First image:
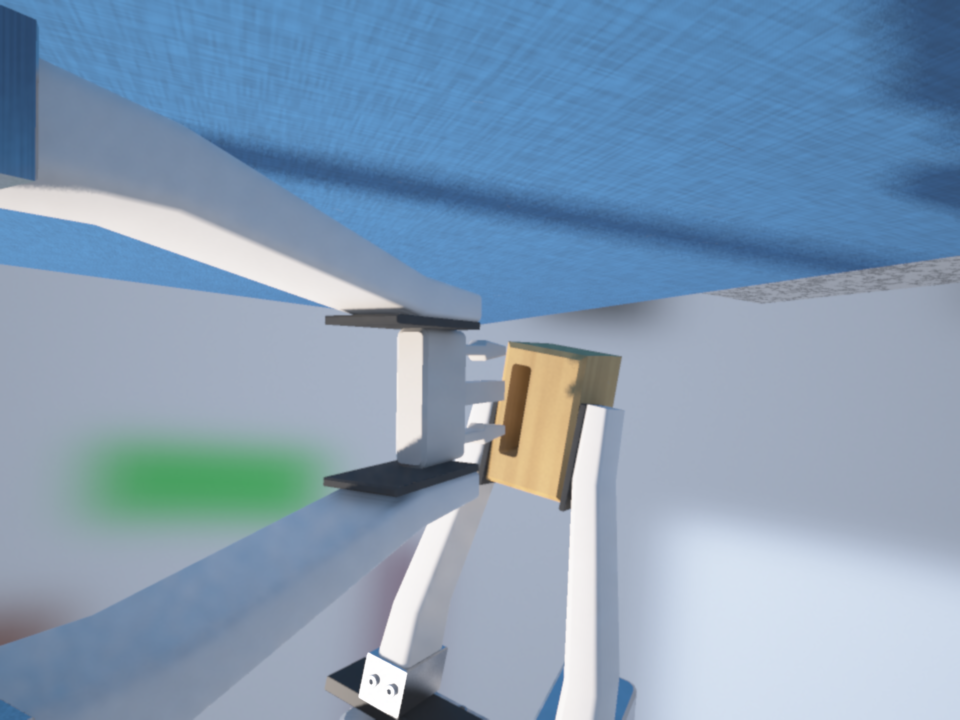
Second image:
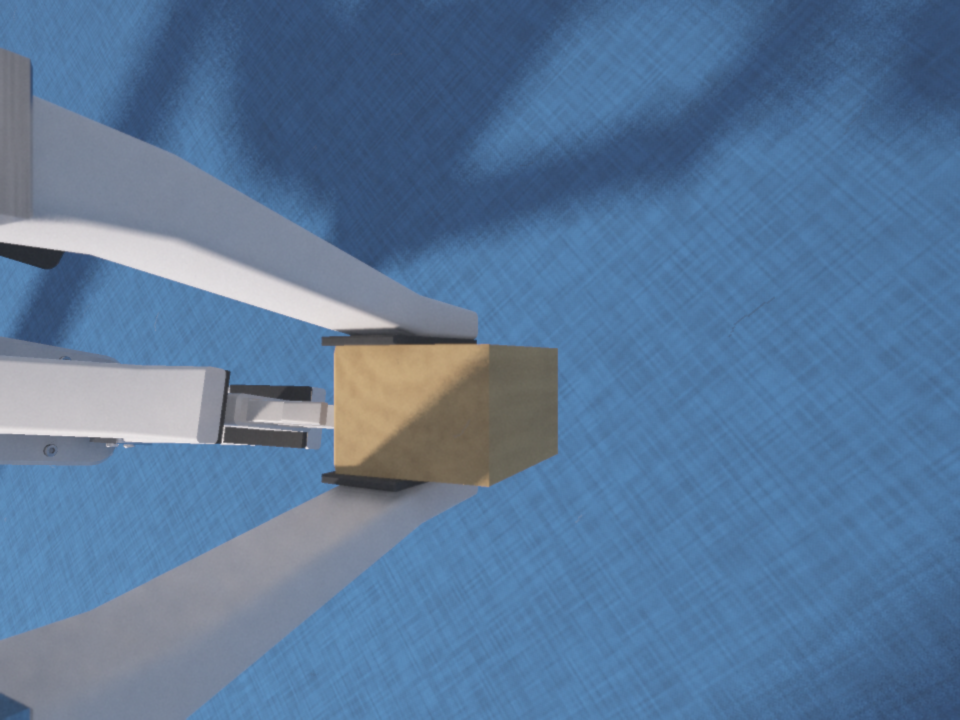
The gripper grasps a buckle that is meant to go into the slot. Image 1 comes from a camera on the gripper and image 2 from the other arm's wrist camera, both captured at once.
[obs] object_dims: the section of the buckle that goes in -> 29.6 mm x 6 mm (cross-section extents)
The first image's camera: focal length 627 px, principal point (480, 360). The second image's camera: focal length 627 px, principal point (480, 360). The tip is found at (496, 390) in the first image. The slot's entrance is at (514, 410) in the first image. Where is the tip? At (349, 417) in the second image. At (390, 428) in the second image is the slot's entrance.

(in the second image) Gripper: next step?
Turn the buckle 9° clockwise, as seen from its rear end. Move the buckle 0.25 cm down in the image and 0.79 cm towards the camera. Then push it straight in.
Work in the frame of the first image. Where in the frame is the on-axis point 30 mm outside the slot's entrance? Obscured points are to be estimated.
(468, 418)
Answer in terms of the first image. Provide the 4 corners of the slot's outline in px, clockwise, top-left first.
(512, 362), (532, 366), (516, 458), (497, 453)
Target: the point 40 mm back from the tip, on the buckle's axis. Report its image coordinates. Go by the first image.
(420, 397)
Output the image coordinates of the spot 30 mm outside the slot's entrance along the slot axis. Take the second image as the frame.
(297, 423)
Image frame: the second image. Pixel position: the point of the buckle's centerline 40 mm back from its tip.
(241, 412)
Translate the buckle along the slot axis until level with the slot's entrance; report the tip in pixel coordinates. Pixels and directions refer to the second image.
(406, 419)
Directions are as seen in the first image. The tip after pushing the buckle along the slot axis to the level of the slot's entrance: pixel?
(523, 387)
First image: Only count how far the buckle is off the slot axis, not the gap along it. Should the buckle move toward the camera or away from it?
away
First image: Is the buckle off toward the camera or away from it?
toward
